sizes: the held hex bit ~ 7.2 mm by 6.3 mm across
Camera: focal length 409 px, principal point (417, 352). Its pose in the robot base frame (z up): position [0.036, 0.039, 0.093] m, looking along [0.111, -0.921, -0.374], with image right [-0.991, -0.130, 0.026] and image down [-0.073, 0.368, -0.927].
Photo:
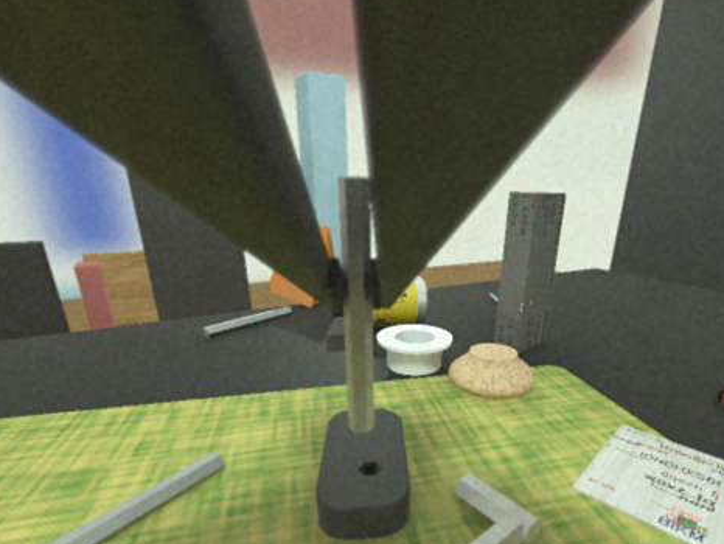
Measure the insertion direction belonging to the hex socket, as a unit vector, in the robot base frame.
[0.00, 0.00, -1.00]
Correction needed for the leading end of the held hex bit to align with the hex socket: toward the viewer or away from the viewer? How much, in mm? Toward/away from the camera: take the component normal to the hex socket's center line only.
5.2 mm away
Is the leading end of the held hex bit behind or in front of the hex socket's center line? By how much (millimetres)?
5.2 mm in front
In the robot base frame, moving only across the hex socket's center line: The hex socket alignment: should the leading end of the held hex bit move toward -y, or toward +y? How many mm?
5.6 mm -y
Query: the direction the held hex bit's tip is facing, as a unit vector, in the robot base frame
[0.00, 0.00, -1.00]
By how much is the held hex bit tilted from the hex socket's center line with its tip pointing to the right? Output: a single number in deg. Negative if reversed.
0.0
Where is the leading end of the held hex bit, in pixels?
(361, 427)
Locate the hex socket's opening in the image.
(370, 468)
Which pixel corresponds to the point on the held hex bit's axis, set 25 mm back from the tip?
(359, 345)
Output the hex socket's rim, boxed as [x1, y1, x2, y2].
[358, 461, 381, 475]
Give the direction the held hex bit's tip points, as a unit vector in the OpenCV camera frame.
[-0.03, 0.93, 0.37]
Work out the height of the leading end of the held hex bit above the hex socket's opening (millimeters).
18.3
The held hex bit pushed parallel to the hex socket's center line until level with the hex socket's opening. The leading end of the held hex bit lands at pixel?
(363, 480)
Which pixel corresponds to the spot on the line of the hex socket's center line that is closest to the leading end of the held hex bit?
(369, 418)
